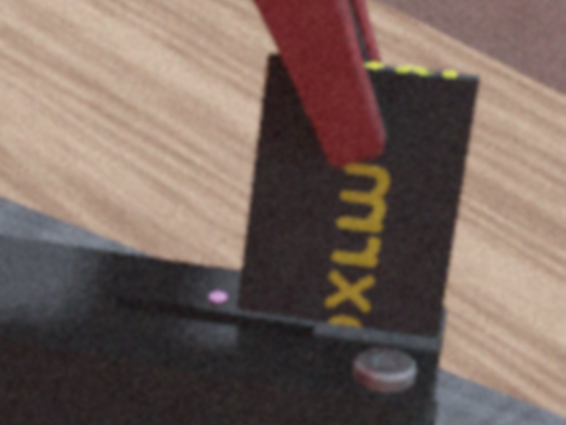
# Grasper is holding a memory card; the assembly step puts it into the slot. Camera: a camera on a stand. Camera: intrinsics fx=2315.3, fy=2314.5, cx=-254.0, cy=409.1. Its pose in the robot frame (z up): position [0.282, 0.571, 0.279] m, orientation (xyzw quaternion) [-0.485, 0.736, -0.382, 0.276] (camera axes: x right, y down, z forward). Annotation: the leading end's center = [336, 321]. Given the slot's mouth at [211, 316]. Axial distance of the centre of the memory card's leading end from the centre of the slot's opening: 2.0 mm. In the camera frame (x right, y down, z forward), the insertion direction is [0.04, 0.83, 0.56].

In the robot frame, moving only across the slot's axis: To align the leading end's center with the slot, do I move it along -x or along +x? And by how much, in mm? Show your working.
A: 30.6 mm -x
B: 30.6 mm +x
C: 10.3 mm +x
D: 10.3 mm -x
Move right ≈ -15.0 mm, along [-0.59, -0.81, 0.00]
Move to the far side ≈ 1.8 mm, along [0.81, -0.59, 0.00]
x: -15.0 × -0.59 + 1.8 × 0.81 = 10.3 mm
Answer: C
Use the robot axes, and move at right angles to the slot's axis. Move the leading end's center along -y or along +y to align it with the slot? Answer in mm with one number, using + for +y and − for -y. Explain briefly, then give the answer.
Move right ≈ -15.0 mm, along [-0.59, -0.81, 0.00]
Move to the far side ≈ 1.8 mm, along [0.81, -0.59, 0.00]
y: -15.0 × -0.81 + 1.8 × -0.59 = 11.1 mm
Answer: 11.1
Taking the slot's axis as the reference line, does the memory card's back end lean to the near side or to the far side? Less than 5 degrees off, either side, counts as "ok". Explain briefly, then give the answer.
If it were straight, the memory card would be seen about 59° from end-on
It's seen about 69° from end-on
Its back end leans 69 - 59 = 10° to the far side, so its leading end points to the near side
Answer: far side
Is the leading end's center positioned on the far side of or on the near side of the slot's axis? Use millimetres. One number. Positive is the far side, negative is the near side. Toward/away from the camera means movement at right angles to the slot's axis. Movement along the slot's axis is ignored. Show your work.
Leading end at [336, 321], slot at [211, 316]
Gap along the axis ≈ 2.0 mm
Pushed straight in, it lands at [335, 335]
Its miss has a component of 7.7 px to the near side
Scale that way ≈ 4.24 px/mm
Offset = 7.7 / 4.24 = 1.8 mm
Answer: -1.8
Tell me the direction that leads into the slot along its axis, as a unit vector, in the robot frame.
[0.00, 0.00, -1.00]
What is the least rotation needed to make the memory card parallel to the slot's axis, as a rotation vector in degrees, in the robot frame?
[-7, -7, 0]
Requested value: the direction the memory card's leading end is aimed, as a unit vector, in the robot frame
[-0.13, 0.12, -0.98]
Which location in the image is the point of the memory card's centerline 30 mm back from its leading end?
[370, 81]
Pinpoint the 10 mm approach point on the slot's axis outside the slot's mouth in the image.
[217, 246]
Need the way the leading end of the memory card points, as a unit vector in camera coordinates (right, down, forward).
[-0.03, 0.91, 0.41]
